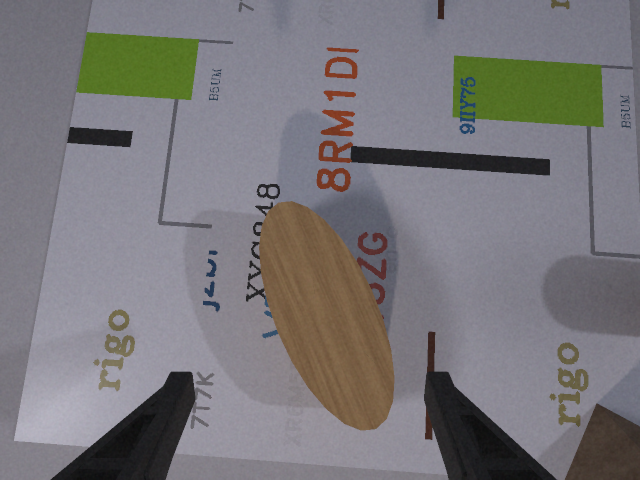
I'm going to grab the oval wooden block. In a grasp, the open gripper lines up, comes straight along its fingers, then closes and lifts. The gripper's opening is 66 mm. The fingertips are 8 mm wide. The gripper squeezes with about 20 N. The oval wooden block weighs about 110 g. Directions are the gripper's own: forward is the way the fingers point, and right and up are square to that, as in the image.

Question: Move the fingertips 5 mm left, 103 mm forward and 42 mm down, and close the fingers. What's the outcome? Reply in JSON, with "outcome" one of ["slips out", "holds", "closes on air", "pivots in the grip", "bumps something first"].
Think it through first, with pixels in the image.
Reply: Open fingertips: [245, 323] and [366, 323]
Their height above the table: 7 mm
Way in: a finger hits the oval wooden block at [387, 381].
Answer: {"outcome": "bumps something first"}
